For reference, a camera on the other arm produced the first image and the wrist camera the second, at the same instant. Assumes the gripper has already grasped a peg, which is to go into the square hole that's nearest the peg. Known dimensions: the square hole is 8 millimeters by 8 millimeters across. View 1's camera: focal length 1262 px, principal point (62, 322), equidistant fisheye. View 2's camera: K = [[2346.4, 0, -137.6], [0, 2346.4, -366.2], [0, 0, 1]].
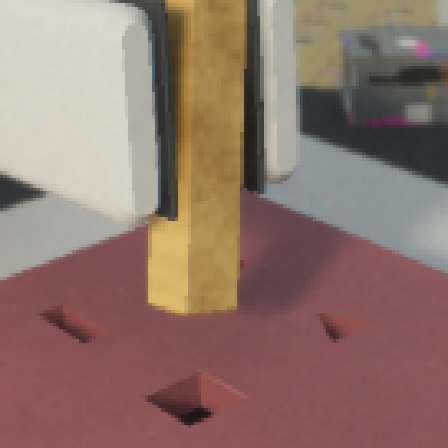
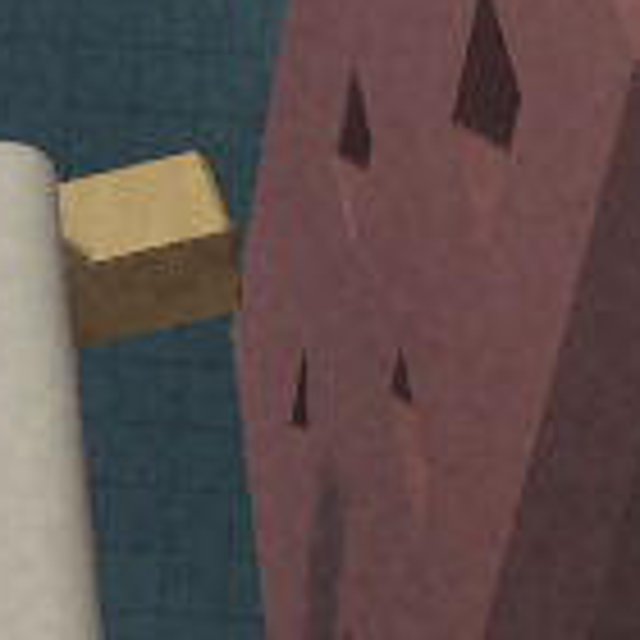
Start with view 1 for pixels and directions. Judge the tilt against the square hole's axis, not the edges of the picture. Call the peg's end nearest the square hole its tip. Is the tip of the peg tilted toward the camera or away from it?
toward

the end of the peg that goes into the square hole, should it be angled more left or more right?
right

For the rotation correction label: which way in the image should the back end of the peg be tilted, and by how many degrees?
Left, 5°

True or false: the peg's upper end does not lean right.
false

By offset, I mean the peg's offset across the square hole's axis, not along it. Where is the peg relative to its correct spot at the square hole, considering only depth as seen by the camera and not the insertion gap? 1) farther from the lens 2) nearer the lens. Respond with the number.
1
